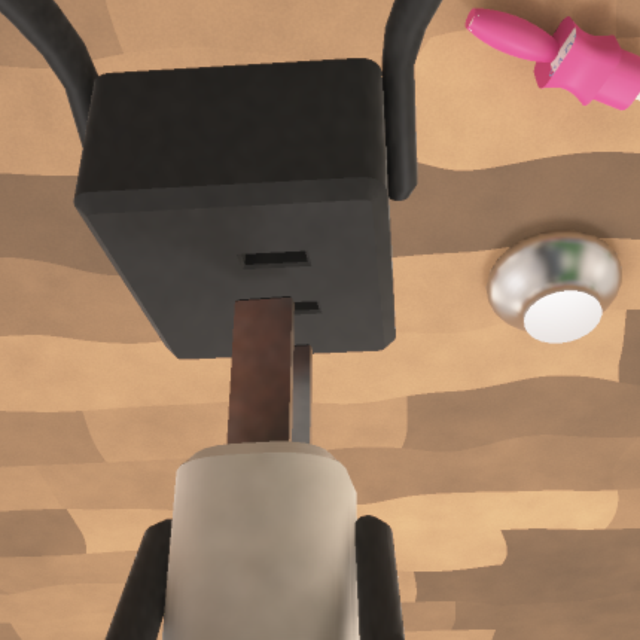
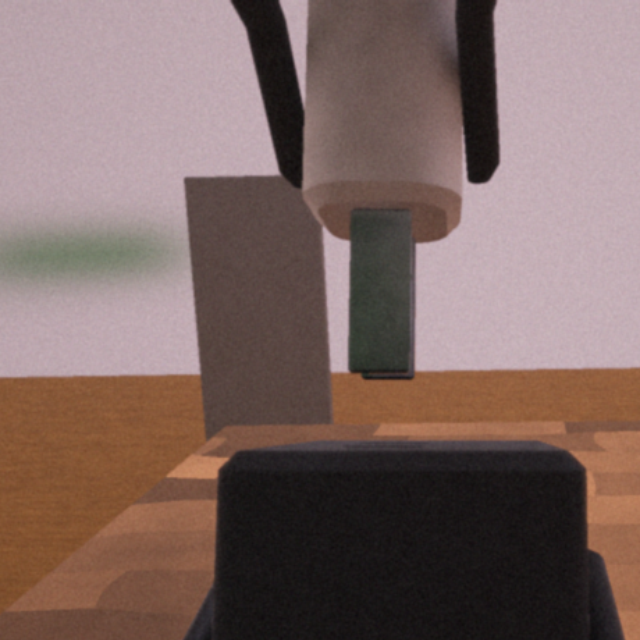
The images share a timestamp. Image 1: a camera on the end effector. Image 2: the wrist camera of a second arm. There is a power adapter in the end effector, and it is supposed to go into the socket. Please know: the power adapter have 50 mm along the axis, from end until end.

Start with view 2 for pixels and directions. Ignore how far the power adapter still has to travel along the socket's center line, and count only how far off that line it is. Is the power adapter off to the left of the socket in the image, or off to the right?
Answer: It's off to the left.

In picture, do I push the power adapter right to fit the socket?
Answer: Yes

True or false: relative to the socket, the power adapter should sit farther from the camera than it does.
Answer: True

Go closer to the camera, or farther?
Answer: Farther.

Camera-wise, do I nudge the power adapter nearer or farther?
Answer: farther
